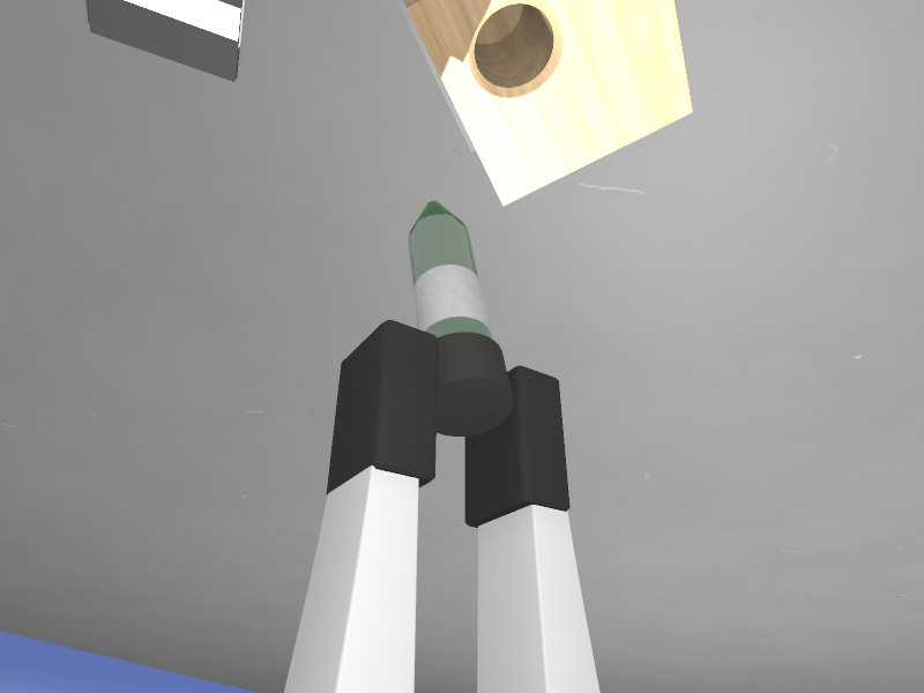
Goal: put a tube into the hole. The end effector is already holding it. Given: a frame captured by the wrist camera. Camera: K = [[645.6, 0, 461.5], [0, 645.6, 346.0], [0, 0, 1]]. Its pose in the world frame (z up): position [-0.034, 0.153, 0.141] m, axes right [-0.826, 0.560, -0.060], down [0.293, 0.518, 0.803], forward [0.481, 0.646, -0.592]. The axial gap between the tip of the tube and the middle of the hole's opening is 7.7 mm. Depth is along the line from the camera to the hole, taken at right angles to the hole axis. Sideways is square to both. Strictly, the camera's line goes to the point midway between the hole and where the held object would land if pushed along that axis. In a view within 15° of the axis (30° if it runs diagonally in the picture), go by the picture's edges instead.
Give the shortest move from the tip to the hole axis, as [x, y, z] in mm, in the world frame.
[-26.5, -10.8, -7.1]
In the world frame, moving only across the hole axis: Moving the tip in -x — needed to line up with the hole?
Yes
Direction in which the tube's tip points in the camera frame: [-0.13, -0.73, 0.67]
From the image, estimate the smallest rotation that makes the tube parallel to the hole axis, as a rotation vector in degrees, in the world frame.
[-2, -4, 0]
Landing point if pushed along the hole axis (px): [426, 184]
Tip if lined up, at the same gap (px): [528, 69]
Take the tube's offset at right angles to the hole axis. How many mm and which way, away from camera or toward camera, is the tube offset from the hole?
16.3 mm away from the camera.
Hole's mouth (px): [516, 50]
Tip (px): [433, 206]
